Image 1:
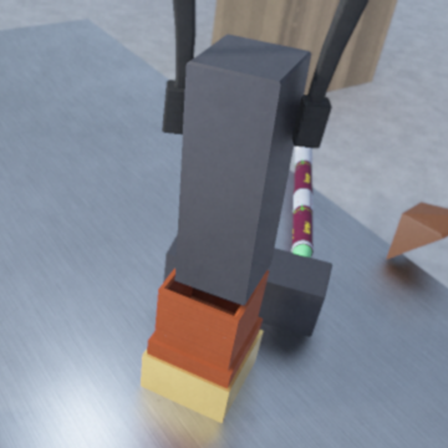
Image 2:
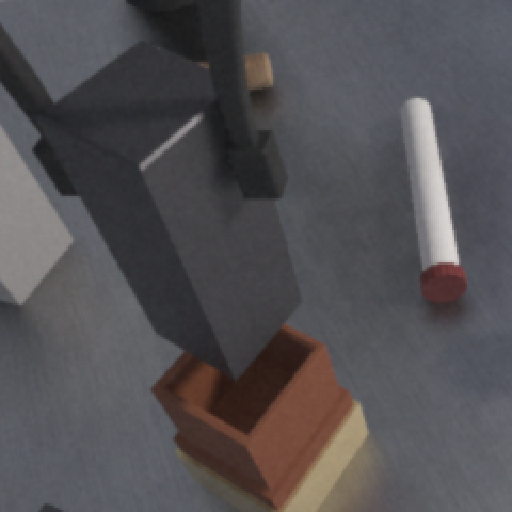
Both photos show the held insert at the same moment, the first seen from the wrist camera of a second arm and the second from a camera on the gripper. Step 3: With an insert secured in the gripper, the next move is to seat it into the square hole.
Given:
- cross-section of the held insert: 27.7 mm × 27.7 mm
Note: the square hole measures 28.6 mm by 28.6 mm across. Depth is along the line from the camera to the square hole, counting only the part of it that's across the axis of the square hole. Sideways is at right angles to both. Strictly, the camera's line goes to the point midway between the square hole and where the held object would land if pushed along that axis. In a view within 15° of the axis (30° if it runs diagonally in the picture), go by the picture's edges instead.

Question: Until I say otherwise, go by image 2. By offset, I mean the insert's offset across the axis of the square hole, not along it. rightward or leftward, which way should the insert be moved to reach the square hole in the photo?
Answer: leftward
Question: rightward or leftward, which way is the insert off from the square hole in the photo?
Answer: rightward
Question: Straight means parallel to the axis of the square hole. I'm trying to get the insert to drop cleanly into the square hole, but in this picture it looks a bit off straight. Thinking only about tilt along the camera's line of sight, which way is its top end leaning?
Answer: Toward the camera
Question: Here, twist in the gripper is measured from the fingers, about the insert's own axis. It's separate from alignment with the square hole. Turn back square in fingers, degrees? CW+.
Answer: -26°
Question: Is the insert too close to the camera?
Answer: No.
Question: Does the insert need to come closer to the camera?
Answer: Yes.
